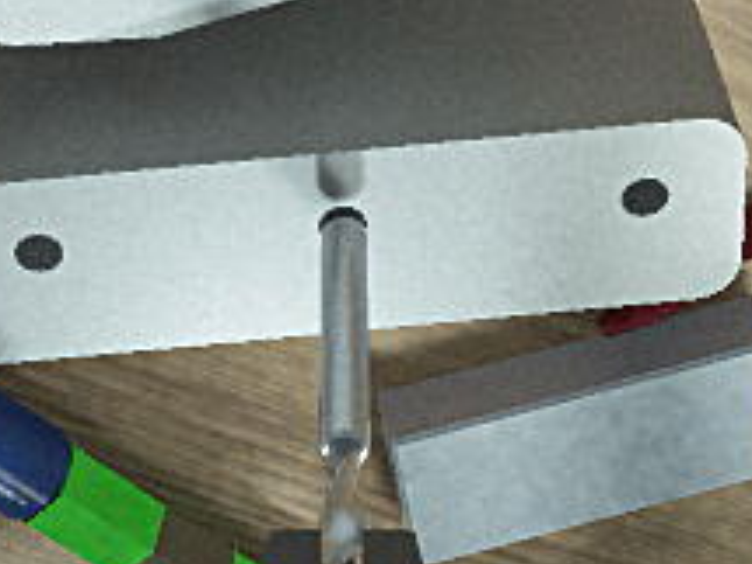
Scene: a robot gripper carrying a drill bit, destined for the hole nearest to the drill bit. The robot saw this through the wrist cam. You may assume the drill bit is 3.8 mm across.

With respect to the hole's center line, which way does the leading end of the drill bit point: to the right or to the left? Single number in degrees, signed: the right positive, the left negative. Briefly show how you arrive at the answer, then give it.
Leading end at (344, 232)
30 mm back along its center line: (344, 501)
If it were straight, that would be at (371, 500)
The difference has a component of 27.4 px to the left
At about 14.11 px/mm, that's 27.4 / 14.11 = 1.9 mm
Its back end leans asin(1.9 / 30) = 4° that way, so its leading end points to the right
Answer: 4

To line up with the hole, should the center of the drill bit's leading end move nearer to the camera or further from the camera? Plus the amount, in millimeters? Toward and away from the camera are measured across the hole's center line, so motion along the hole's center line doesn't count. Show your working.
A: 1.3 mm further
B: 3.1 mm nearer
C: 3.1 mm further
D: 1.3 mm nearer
Leading end at (344, 232), hole at (342, 225)
Gap along the axis ≈ 2.5 mm
Pushed straight in, it lands at (342, 213)
Its miss has a component of 12.4 px nearer to the camera
Scale that way ≈ 9.44 px/mm
Offset = 12.4 / 9.44 = 1.3 mm
Answer: A

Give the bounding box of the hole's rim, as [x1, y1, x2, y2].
[318, 206, 366, 244]

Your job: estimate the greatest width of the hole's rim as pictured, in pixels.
49 px

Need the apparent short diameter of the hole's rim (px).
38 px

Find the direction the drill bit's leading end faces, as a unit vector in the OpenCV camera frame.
[0.00, -0.58, 0.81]

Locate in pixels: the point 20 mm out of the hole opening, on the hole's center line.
(359, 392)
